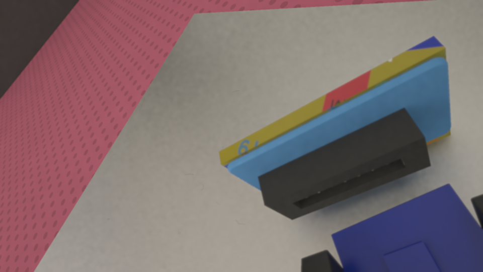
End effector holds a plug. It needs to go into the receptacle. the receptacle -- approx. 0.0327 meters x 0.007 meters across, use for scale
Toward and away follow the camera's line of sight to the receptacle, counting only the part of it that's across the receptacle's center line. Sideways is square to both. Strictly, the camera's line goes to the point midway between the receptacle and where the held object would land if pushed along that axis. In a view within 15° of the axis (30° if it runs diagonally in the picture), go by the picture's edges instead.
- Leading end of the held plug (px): (388, 213)
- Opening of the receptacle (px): (346, 186)
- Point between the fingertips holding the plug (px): (408, 252)
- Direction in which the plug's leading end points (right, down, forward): [-0.15, -0.75, 0.65]
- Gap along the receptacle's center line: 10.4 mm
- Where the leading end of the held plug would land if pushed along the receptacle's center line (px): (371, 180)
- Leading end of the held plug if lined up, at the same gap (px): (361, 220)

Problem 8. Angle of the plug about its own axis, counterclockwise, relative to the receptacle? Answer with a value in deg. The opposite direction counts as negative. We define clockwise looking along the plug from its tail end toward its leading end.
8

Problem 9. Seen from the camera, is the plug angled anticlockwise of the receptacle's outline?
Yes

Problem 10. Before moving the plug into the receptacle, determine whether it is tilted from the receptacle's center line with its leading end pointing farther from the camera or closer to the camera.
Farther

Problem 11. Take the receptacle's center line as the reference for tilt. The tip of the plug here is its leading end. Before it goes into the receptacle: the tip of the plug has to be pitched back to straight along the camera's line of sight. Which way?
Toward the lens

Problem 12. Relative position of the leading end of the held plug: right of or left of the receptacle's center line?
Right

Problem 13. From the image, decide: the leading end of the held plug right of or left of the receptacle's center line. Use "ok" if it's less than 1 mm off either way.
Right
